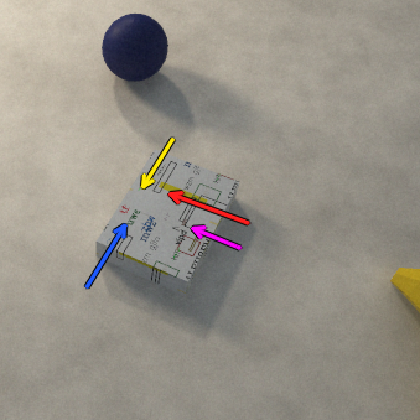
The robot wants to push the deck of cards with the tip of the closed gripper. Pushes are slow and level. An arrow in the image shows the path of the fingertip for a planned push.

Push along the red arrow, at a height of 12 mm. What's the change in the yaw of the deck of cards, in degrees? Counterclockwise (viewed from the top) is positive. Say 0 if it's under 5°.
38
